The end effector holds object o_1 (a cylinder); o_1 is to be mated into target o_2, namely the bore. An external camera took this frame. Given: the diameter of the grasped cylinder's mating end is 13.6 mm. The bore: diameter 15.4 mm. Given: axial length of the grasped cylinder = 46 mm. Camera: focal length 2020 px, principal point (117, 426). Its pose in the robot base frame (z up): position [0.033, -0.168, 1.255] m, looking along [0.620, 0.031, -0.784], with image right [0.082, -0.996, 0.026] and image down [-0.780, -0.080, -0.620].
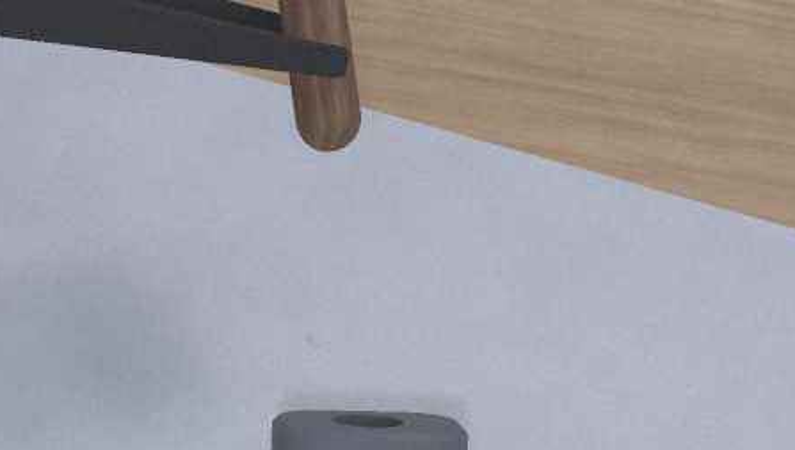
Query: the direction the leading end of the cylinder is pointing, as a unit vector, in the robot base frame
[-0.69, -0.23, -0.69]

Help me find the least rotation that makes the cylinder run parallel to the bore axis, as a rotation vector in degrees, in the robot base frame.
[8, -4, -7]

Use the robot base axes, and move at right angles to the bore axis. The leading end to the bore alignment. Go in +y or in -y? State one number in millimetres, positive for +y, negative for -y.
-10

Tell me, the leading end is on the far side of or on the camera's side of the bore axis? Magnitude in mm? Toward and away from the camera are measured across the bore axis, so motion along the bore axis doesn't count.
Camera's side, 2 mm

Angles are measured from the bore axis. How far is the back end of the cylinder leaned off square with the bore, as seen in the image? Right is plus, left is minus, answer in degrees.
-11°
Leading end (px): (332, 151)
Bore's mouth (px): (367, 421)
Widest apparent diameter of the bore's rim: 72 px
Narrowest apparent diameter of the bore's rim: 12 px
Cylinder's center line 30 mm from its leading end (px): (312, 6)
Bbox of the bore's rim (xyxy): [331, 414, 404, 427]
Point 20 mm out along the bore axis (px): (372, 328)
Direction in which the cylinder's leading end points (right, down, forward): [0.15, 0.98, 0.11]

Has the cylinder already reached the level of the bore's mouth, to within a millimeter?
No
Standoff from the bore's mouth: 57 mm
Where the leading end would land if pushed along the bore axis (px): (320, 420)
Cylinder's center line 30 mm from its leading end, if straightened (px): (339, 4)
